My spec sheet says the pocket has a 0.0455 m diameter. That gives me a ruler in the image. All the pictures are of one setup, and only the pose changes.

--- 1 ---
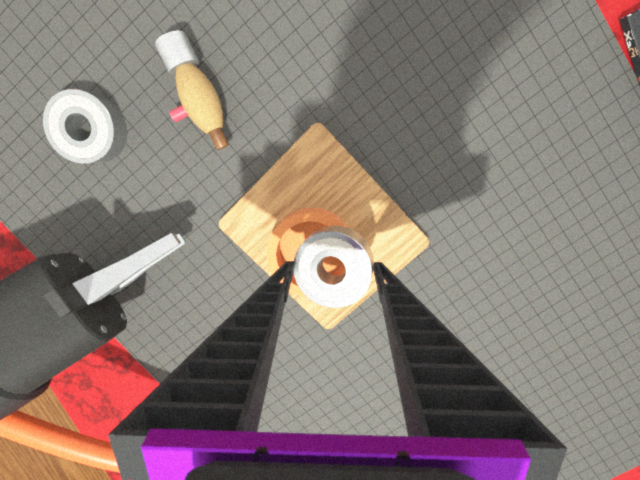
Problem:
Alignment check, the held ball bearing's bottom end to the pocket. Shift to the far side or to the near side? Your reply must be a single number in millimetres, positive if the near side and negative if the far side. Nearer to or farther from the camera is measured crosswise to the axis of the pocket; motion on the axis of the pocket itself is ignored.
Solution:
-3

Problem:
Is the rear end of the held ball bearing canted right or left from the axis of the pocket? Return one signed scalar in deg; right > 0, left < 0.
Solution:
-10.9

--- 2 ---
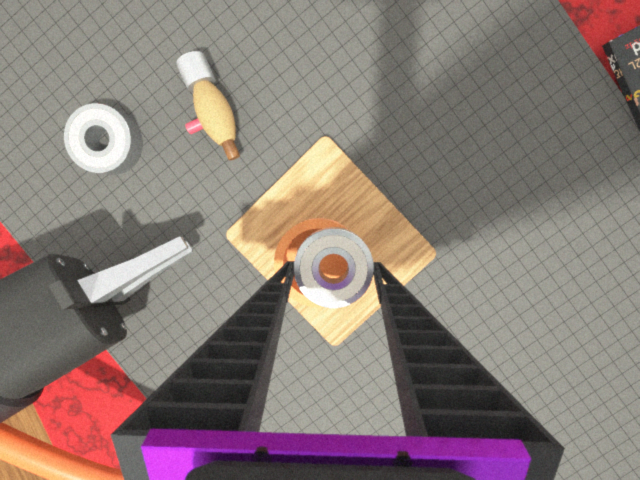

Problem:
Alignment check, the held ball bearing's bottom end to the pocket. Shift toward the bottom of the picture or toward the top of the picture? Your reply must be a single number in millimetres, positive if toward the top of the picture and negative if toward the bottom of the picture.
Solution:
-2

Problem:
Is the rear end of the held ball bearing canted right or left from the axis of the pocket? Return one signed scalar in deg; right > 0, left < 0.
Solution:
0.0

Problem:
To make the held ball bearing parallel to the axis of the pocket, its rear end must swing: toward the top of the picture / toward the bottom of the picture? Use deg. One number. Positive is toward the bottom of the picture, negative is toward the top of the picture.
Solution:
0.0

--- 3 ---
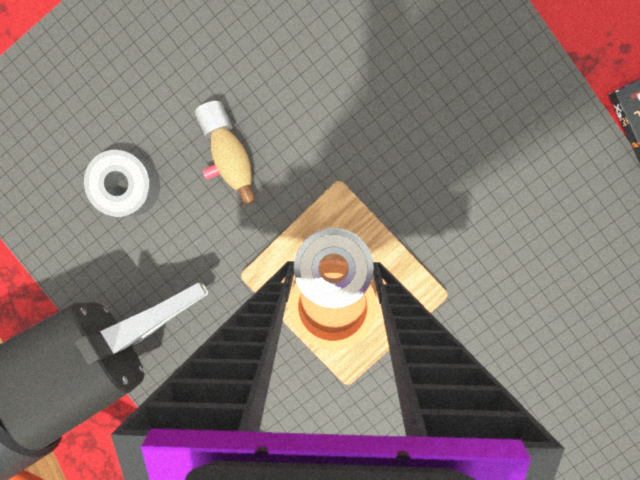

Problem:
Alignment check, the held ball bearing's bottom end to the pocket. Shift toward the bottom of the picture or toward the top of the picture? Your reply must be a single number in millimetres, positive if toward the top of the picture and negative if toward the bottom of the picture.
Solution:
-31

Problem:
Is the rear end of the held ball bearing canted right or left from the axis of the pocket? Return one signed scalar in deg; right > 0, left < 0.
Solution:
-0.6

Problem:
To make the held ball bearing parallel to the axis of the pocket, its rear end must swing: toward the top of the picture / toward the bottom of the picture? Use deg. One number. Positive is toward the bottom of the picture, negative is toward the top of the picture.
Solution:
0.0

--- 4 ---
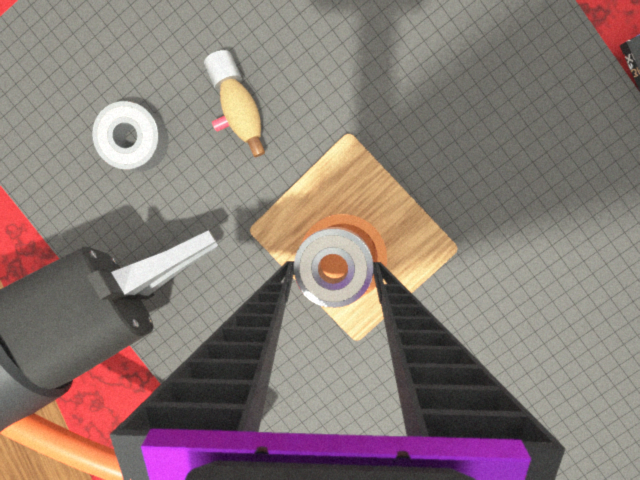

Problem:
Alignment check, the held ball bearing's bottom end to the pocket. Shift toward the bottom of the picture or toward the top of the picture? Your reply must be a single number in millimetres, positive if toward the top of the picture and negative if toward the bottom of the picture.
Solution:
1

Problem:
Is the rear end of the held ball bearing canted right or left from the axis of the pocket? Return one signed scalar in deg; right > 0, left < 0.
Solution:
-4.0

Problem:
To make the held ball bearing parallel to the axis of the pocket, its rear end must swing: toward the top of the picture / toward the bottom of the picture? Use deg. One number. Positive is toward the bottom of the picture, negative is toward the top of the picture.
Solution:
-1.0

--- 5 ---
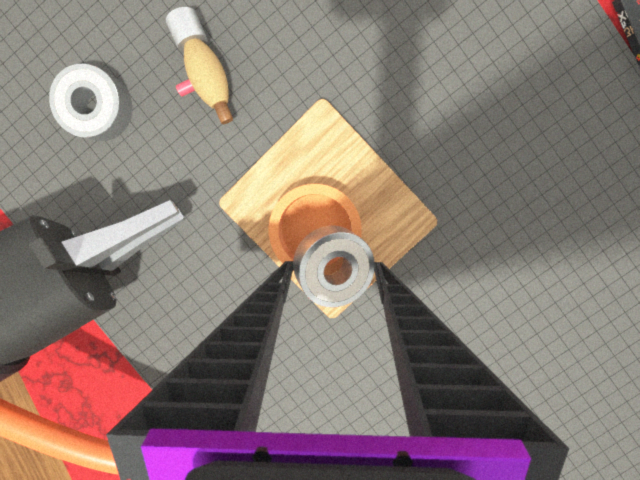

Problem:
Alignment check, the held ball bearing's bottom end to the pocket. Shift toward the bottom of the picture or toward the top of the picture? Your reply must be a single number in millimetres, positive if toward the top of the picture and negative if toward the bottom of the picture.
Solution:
18

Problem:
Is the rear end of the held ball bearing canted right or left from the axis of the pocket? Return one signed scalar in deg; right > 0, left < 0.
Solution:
18.4

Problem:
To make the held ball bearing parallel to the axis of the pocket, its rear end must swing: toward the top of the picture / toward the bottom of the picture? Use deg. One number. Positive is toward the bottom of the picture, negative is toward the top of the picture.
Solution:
-10.1

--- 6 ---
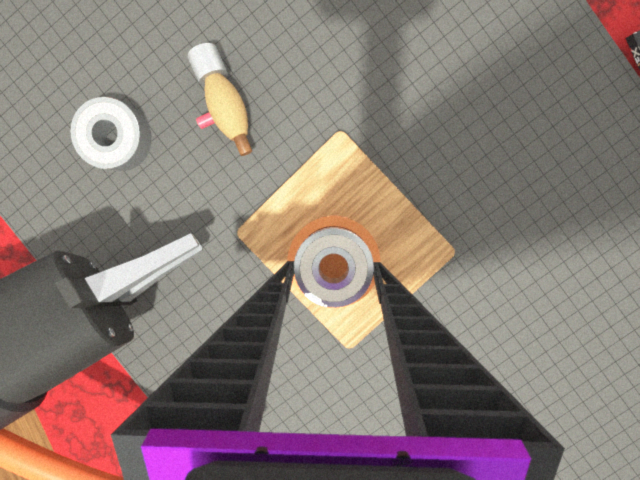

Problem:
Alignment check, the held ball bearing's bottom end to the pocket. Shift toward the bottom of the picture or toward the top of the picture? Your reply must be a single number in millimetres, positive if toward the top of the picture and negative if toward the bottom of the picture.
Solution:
0

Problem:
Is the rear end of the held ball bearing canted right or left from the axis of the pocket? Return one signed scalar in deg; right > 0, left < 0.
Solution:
0.0

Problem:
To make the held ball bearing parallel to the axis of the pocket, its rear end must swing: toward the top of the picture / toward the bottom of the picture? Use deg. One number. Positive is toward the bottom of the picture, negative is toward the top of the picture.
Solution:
0.0

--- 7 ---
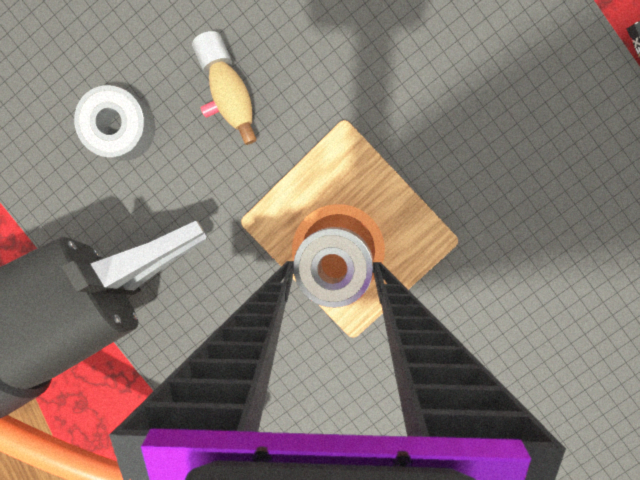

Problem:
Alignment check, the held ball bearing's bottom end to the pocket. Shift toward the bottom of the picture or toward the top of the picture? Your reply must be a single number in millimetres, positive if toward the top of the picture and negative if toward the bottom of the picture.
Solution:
7

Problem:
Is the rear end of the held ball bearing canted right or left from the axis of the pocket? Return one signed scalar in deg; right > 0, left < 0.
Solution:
-7.0

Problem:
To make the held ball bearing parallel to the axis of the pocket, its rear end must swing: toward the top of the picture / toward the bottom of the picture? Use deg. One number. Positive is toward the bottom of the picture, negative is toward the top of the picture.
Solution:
-1.2

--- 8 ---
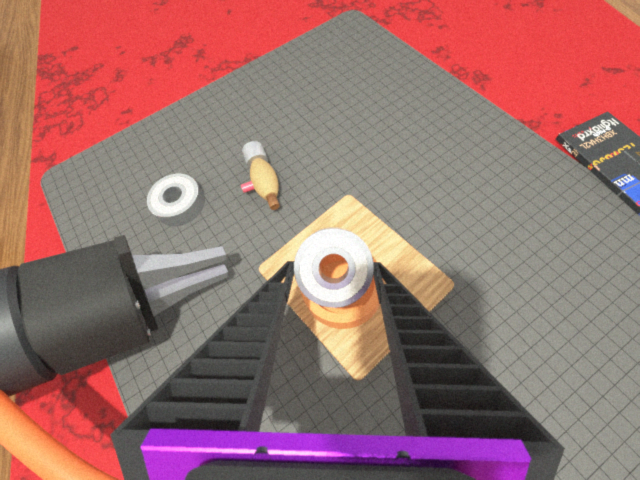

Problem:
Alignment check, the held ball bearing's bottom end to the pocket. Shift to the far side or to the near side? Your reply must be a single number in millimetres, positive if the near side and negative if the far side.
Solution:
-2

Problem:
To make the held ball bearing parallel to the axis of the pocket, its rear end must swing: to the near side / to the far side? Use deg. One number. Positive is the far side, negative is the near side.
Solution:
32.5
